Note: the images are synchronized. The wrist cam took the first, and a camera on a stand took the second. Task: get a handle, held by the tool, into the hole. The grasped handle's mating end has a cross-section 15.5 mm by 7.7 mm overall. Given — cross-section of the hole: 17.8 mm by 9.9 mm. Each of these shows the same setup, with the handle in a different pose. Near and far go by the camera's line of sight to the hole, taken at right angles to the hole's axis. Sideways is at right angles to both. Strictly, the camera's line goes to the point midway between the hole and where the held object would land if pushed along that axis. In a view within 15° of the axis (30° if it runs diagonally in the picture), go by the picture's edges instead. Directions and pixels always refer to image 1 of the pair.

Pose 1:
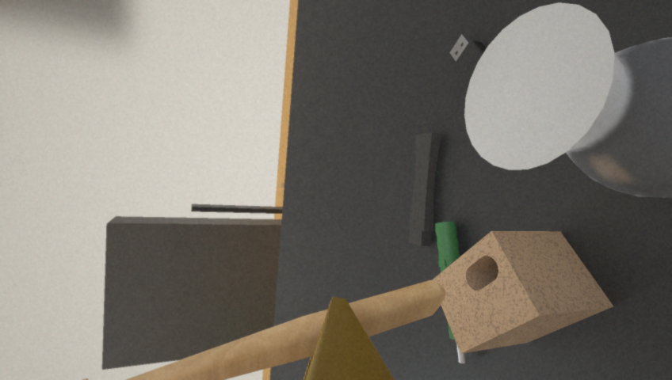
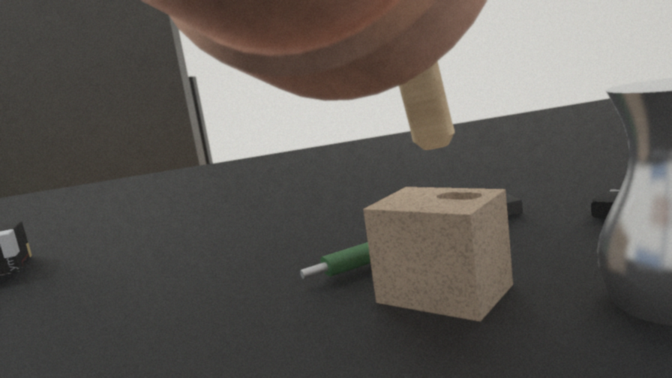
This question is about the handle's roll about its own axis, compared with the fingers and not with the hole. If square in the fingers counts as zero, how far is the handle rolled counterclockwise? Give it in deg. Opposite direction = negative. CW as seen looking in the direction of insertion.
0
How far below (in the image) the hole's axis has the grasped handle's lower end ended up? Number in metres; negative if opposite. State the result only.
0.0070
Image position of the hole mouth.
(481, 273)
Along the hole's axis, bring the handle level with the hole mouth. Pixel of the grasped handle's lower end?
(481, 292)

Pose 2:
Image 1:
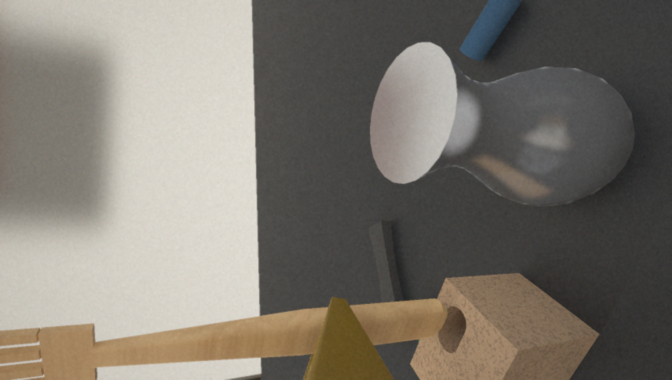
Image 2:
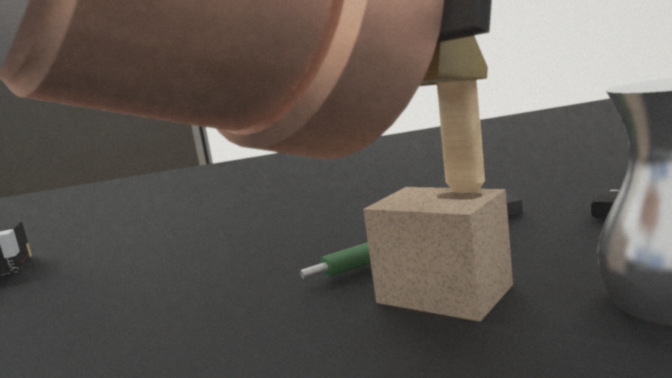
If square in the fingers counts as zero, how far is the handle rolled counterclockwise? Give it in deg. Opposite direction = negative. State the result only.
8
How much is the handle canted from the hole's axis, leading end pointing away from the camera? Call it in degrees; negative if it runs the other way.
-1
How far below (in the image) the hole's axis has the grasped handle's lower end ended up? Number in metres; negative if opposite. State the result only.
-0.0046
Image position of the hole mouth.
(451, 329)
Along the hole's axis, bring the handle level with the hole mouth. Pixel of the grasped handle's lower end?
(441, 317)

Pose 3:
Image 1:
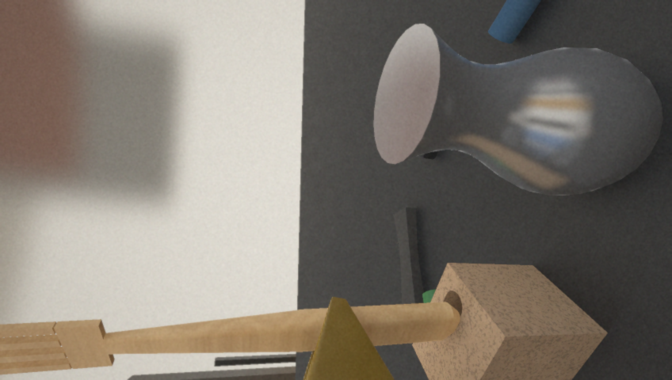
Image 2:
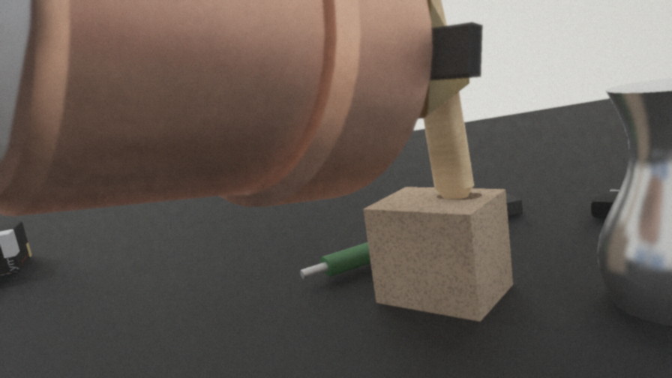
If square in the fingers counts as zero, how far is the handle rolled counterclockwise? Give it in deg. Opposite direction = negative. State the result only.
0
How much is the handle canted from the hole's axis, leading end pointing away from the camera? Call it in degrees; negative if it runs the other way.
-4
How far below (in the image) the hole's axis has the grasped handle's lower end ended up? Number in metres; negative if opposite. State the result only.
0.0025
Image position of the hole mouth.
(449, 313)
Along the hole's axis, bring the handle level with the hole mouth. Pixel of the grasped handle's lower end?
(455, 320)
